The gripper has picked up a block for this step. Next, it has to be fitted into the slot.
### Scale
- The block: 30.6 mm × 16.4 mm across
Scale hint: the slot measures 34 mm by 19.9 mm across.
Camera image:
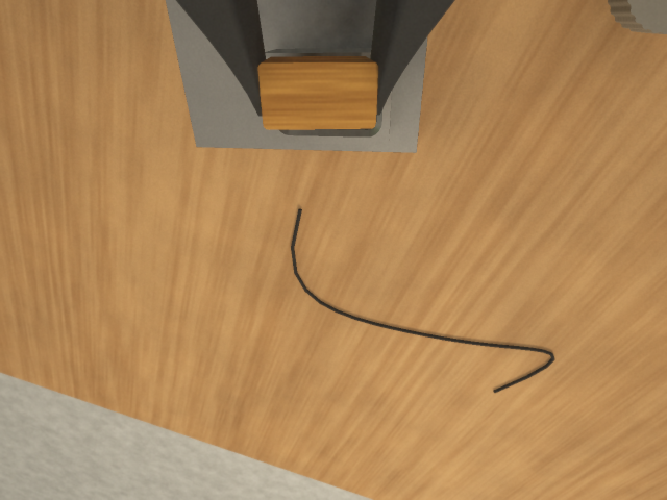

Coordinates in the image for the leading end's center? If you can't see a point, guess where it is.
(318, 85)
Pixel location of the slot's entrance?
(326, 101)
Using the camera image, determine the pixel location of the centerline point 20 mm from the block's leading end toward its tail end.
(319, 95)
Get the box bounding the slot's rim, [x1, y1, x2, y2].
[275, 68, 378, 131]
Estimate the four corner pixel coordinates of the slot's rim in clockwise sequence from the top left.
(275, 68), (378, 68), (375, 131), (281, 129)
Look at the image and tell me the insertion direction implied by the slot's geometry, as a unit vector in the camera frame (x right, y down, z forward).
[0.15, -0.52, 0.84]
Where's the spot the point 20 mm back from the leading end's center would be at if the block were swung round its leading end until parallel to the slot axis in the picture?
(305, 97)
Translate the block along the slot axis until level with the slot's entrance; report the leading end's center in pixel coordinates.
(323, 81)
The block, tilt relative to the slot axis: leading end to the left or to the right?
Left
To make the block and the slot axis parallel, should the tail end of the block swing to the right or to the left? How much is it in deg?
Left, 10°
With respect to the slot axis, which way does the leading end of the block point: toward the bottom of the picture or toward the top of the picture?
Down
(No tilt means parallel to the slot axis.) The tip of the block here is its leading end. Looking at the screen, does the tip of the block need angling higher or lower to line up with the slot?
Higher
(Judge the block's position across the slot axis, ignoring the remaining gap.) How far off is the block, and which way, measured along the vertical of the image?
6.1 mm toward the top
